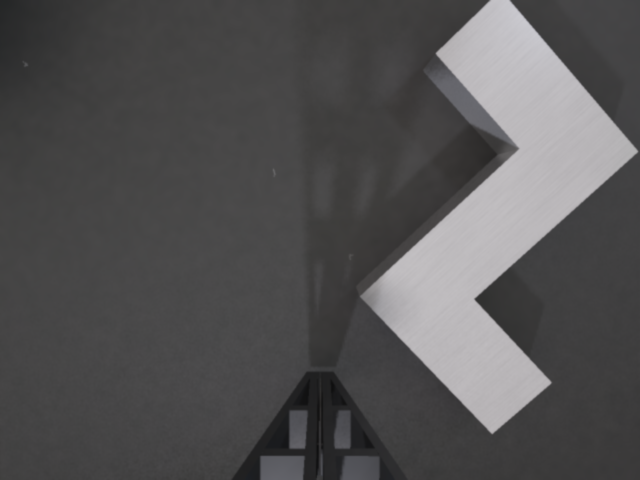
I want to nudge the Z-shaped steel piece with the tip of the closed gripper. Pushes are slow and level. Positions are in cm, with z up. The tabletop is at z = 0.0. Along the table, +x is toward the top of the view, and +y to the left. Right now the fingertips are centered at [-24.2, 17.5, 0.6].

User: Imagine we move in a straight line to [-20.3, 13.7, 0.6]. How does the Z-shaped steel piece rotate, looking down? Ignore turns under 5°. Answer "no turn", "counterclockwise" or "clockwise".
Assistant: no turn
